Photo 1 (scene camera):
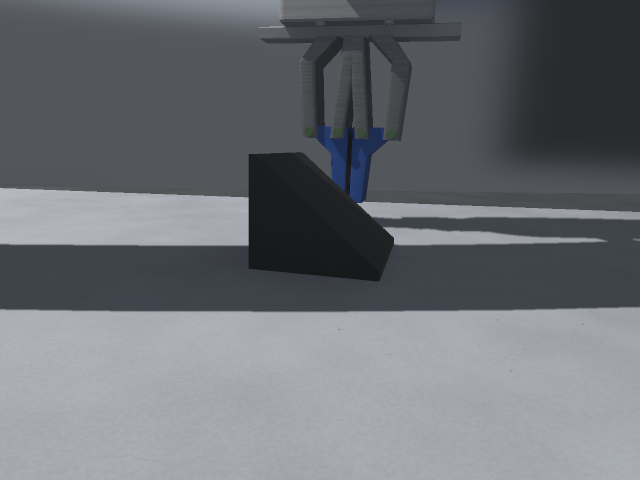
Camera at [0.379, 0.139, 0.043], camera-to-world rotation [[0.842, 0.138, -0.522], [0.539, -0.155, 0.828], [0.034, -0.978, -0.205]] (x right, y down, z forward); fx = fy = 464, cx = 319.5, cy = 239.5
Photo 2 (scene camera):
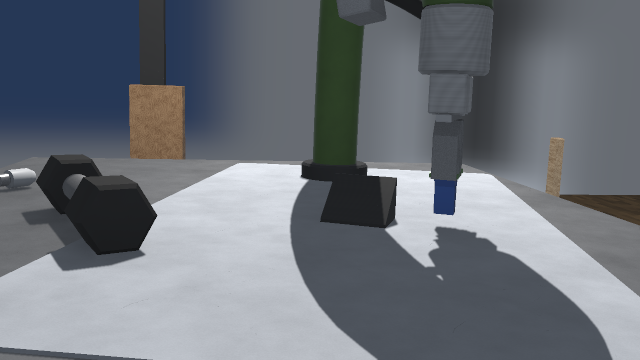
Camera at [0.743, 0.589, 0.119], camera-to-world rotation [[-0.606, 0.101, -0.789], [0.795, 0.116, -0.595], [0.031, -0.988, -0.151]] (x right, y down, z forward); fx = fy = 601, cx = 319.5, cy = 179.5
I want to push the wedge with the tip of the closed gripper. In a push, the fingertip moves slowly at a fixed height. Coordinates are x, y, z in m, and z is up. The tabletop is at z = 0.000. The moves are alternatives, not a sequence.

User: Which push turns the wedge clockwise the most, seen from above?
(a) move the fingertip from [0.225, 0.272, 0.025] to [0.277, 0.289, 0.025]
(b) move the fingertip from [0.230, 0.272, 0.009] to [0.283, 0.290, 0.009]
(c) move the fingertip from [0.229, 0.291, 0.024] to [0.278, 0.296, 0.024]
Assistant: (c)
